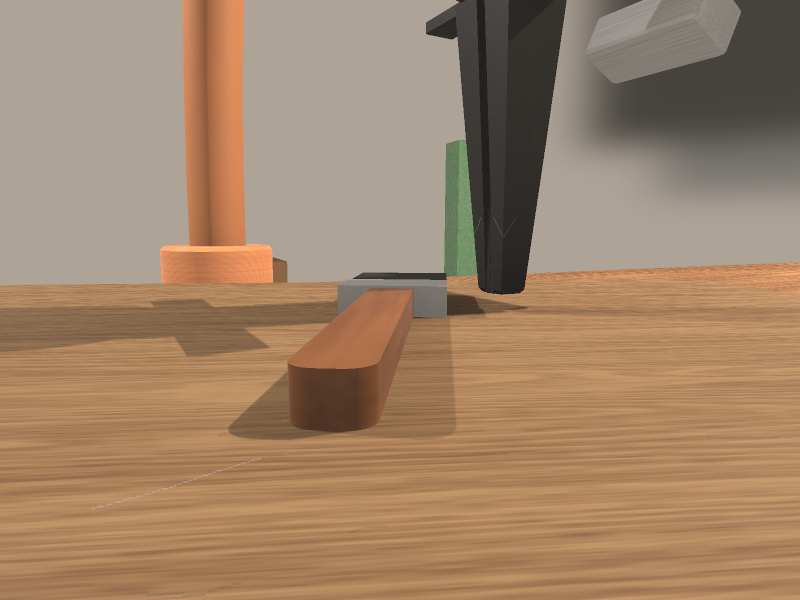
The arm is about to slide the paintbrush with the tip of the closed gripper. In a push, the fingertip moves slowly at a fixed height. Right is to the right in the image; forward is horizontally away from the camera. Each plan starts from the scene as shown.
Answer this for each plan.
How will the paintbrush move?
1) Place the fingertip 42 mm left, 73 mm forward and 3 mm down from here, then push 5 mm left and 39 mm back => It slides along with almost no turn.
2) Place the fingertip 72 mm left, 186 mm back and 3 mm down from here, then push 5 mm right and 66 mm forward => It slides along with almost no turn.
